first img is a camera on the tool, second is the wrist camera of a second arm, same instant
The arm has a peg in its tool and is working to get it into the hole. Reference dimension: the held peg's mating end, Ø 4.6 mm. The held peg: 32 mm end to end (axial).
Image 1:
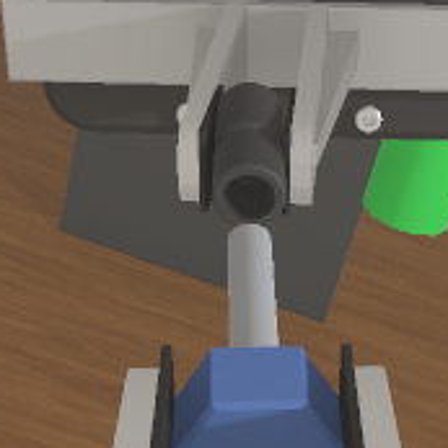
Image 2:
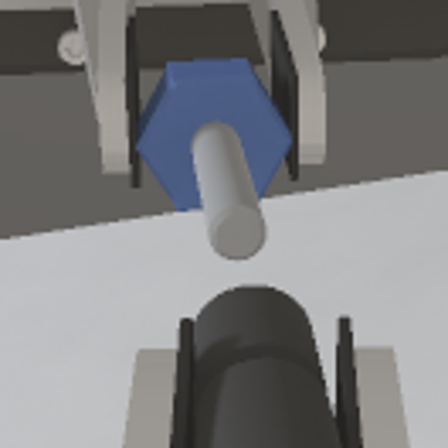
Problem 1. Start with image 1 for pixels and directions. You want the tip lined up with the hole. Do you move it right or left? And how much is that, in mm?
0 mm

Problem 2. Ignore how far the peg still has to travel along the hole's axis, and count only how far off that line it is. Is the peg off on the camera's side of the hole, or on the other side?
the camera's side

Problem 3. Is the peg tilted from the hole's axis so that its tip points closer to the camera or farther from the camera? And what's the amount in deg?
Closer, 2 degrees

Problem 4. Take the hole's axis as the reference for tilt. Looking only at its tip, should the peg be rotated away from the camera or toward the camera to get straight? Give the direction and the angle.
Away from the camera, 2°
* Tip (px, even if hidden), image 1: [249, 238]
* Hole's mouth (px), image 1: [249, 198]
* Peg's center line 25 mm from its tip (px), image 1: [256, 404]
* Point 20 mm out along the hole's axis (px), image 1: [248, 299]
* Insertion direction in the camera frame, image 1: [-0.05, -0.59, 0.81]
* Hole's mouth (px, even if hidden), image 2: [251, 339]
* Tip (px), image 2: [238, 235]
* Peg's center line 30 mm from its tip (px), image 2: [211, 128]
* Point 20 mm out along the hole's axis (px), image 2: [234, 228]
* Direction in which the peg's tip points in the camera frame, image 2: [0.15, 0.35, -0.93]
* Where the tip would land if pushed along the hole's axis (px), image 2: [249, 305]
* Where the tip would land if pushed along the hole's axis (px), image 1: [249, 178]

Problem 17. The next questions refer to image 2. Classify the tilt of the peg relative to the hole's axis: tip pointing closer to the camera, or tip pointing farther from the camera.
Closer
